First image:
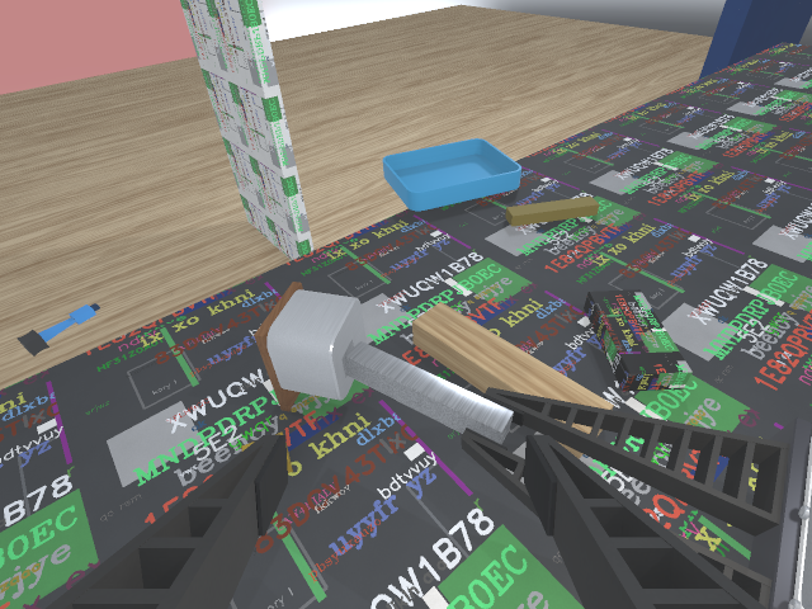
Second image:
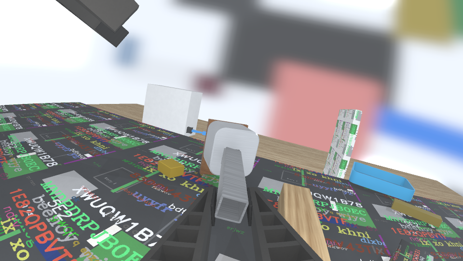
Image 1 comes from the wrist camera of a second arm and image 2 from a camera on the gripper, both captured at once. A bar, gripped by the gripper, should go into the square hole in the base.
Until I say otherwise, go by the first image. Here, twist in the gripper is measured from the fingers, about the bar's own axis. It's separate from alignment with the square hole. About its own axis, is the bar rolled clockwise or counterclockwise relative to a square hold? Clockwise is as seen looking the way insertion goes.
clockwise
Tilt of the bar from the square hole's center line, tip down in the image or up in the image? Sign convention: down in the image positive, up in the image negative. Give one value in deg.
-14
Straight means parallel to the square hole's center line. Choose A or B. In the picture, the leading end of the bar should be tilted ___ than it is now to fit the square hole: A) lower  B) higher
A
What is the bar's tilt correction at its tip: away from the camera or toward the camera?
The tip needs 10° toward the camera.
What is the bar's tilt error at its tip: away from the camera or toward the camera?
The tip is off by 10° away from the camera.
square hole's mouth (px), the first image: (349, 358)
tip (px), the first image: (353, 357)
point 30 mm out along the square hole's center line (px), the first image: (400, 367)
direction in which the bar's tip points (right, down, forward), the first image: [-0.85, -0.34, 0.41]
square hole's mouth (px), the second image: (230, 156)
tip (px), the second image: (231, 156)
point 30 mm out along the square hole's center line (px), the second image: (240, 169)
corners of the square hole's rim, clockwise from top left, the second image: (224, 148), (239, 149), (236, 165), (220, 163)
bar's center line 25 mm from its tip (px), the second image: (231, 166)
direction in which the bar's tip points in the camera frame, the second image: [0.00, -0.20, 0.98]
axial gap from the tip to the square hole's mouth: 3.1 mm
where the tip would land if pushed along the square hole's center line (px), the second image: (230, 155)
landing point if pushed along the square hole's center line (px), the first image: (348, 357)
